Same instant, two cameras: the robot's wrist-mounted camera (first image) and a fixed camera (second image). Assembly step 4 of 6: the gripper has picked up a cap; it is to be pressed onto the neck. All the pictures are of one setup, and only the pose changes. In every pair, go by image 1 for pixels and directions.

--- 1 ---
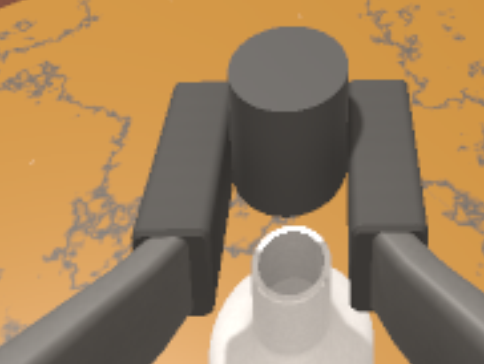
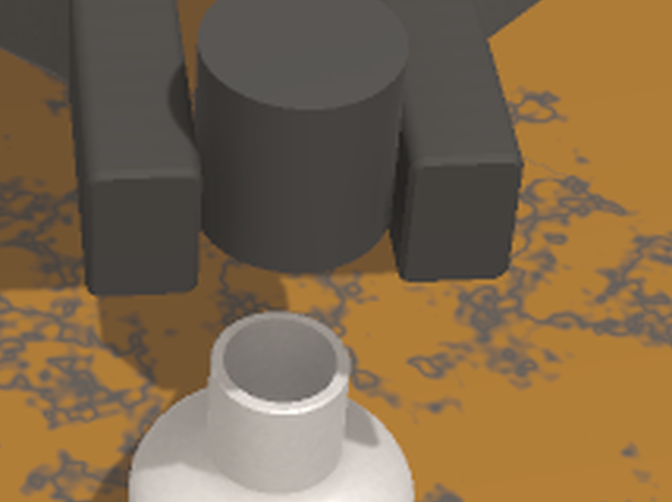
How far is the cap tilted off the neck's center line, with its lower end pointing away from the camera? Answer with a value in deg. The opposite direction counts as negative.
0

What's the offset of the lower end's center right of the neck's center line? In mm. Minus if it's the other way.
0

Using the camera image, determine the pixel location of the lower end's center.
[290, 166]

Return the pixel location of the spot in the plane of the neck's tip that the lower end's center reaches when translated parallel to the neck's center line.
[291, 261]

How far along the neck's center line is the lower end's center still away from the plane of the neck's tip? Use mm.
18 mm

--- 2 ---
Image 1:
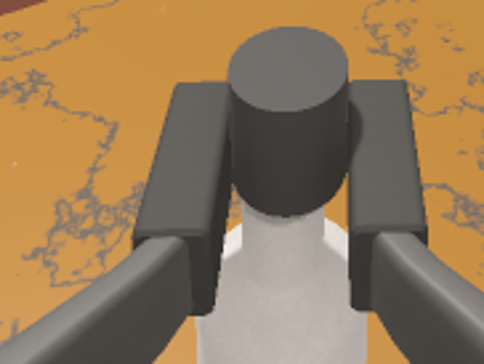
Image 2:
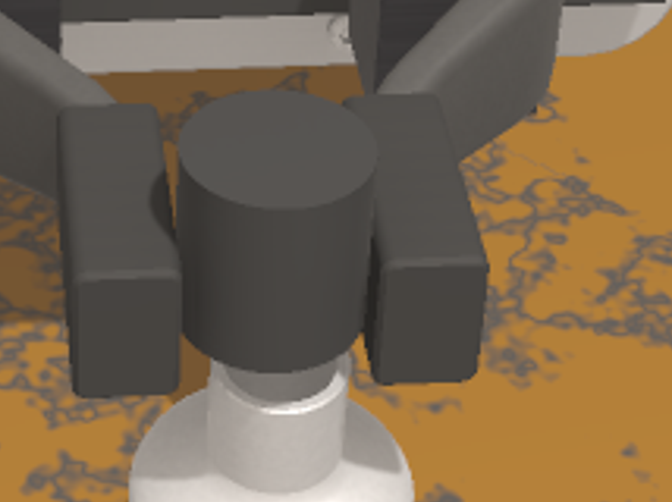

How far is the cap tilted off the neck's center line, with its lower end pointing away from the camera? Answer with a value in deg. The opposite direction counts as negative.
5

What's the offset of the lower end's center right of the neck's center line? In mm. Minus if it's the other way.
1

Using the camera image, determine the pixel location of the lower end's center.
[290, 166]

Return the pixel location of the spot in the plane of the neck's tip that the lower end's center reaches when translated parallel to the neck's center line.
[290, 196]

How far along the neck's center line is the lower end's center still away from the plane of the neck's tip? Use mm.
5 mm
